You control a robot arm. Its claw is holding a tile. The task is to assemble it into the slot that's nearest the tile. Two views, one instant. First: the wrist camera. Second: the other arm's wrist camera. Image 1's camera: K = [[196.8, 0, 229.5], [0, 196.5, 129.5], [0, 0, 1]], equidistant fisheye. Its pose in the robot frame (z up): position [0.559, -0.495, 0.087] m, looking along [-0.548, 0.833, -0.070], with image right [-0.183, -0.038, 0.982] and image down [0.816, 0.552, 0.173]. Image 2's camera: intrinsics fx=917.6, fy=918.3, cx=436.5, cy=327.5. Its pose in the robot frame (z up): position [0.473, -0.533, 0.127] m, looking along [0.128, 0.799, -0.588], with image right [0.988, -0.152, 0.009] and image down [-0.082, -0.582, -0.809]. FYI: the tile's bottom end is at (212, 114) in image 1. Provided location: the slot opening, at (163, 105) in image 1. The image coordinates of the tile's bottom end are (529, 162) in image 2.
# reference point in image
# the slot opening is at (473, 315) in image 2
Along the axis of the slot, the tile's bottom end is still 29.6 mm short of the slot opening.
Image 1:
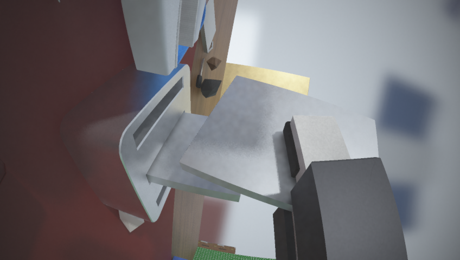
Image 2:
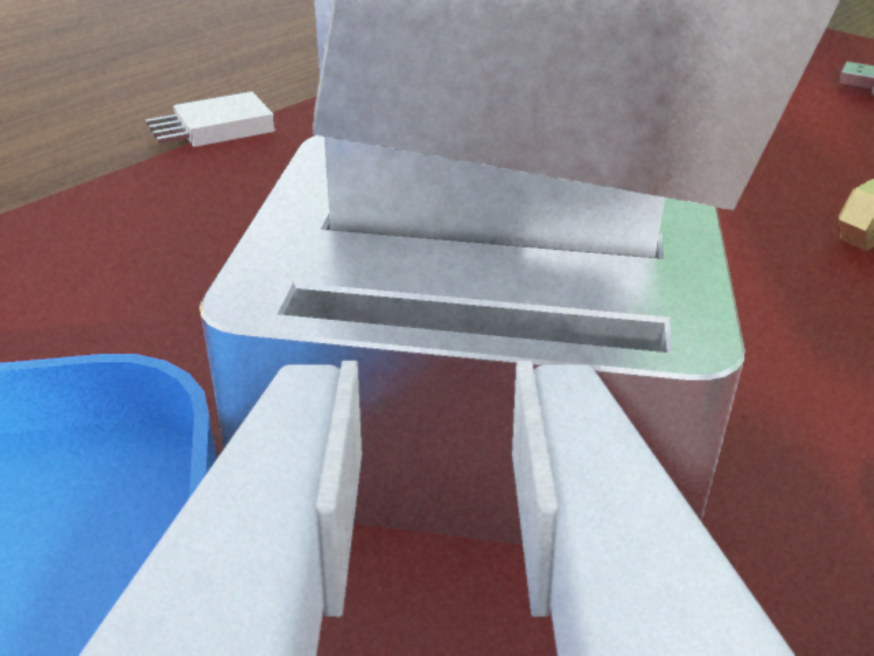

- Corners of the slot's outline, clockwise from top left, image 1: (183, 76), (183, 87), (137, 148), (133, 134)
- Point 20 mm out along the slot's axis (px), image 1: (198, 110)
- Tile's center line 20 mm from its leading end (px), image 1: (252, 127)
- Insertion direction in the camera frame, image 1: [-0.98, -0.17, 0.07]
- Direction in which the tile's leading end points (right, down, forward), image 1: [-0.92, -0.31, 0.24]
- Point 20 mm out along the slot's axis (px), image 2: (477, 205)
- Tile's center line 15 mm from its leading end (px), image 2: (564, 60)
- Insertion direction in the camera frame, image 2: [-0.01, 0.81, 0.59]
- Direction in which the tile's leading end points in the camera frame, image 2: [-0.23, 0.77, 0.60]
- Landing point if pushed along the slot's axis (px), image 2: (516, 335)
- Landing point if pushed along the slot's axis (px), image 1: (157, 105)

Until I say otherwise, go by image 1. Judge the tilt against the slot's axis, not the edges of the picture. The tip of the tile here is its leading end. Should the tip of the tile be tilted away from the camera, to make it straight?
No

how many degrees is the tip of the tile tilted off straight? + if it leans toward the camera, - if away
-10.8°

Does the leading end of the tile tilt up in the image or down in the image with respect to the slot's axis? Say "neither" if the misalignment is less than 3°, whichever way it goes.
Up

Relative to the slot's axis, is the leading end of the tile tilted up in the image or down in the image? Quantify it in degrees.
Up, 7.5°

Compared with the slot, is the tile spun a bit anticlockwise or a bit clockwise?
anticlockwise

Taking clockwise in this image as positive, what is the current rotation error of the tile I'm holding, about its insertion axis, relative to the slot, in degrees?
-13.3°

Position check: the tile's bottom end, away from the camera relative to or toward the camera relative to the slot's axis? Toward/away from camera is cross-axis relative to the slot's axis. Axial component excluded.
Toward
